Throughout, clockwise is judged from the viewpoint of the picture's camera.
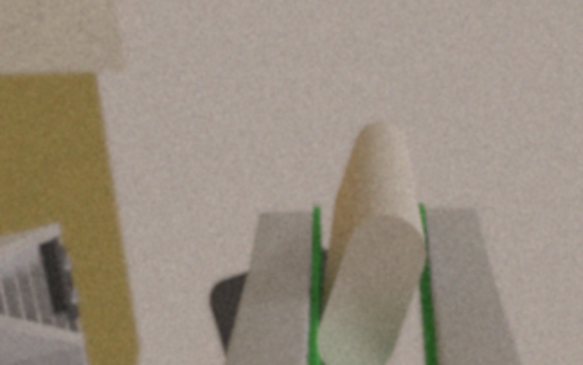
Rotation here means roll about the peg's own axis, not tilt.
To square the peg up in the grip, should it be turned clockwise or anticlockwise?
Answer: Anticlockwise
